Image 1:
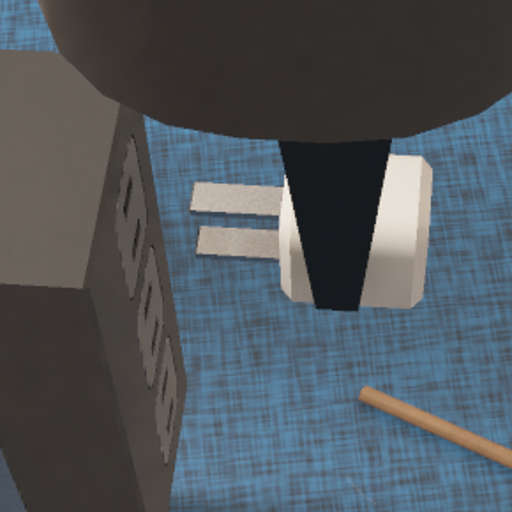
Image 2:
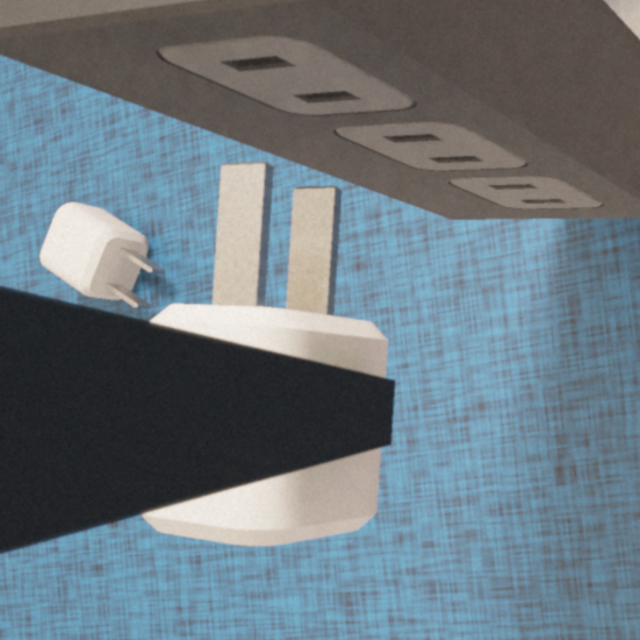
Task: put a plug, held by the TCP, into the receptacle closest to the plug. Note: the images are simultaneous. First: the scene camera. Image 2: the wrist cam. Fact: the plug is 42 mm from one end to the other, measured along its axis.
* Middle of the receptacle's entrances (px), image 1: x=132, y=219
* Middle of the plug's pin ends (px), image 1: x=193, y=220
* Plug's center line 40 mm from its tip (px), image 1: x=415, y=233
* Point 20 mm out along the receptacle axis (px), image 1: x=240, y=225
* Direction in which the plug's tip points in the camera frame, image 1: [-0.99, -0.07, 0.10]
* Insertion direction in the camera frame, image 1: [-0.99, -0.07, 0.10]
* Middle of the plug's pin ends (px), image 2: x=284, y=175
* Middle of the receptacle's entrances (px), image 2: x=294, y=81
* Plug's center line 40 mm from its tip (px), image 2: x=263, y=510
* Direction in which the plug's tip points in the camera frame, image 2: [0.06, -1.00, 0.00]
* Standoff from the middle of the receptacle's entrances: 11.4 mm
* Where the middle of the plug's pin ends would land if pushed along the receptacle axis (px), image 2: x=290, y=79
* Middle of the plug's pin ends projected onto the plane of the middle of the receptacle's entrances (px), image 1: x=131, y=217
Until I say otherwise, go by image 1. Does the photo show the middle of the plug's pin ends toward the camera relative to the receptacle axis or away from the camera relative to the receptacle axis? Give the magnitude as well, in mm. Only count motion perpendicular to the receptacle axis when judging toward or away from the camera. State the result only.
Toward, 0.5 mm
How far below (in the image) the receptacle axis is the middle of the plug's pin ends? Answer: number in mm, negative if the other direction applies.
-0.4
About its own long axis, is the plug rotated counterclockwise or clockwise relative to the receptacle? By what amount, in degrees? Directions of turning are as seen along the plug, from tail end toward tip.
0.0°
